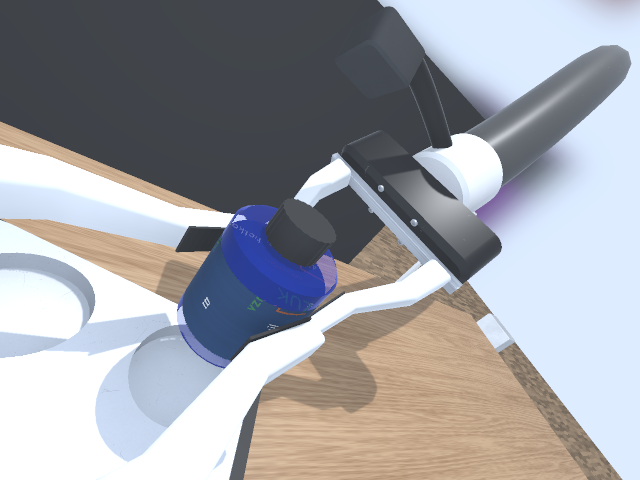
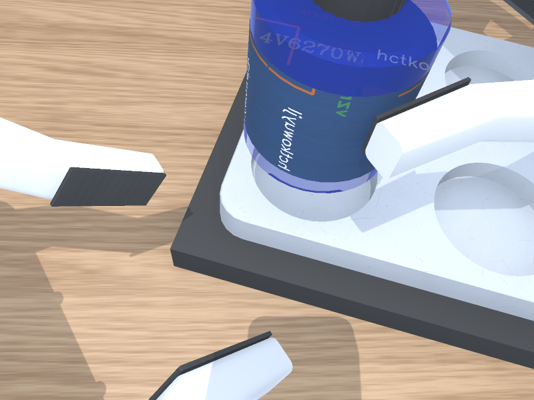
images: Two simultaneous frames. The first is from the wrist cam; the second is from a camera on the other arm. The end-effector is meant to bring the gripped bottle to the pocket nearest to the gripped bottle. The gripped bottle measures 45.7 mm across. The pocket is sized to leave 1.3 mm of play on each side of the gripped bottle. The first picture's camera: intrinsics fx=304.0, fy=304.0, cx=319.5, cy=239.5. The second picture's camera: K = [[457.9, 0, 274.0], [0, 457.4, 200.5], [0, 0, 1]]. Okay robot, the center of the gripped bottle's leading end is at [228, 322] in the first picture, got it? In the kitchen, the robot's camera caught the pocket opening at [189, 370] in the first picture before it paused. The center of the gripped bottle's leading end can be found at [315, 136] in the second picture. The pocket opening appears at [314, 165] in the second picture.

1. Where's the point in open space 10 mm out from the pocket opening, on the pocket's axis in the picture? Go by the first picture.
[198, 359]

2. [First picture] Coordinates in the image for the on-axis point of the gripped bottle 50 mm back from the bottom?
[290, 245]

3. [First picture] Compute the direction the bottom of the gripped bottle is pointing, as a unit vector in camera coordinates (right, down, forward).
[-0.59, 0.69, 0.42]

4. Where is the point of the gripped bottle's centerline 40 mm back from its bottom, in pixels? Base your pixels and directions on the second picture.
[343, 30]

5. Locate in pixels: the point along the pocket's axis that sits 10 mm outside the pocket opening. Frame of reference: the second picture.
[319, 149]

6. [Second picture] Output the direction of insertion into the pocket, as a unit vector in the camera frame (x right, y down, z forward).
[-0.10, 0.52, 0.85]

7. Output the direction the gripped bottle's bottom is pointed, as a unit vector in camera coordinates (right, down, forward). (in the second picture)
[-0.10, 0.52, 0.85]

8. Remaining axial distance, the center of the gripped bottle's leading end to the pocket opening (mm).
27.4 mm

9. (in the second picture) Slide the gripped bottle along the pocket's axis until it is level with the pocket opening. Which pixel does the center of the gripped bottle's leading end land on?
[302, 183]

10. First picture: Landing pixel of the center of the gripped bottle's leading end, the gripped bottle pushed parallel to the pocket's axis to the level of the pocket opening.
[202, 355]

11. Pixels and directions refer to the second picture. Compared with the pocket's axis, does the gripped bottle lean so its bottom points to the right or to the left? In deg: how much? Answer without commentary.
0 deg

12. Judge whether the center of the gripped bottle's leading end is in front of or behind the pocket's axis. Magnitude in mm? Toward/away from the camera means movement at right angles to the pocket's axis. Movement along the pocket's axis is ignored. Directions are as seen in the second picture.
in front, 9.5 mm

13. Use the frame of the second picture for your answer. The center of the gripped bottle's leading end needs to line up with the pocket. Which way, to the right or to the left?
right

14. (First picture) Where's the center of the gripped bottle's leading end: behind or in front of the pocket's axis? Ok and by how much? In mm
behind, 9.8 mm
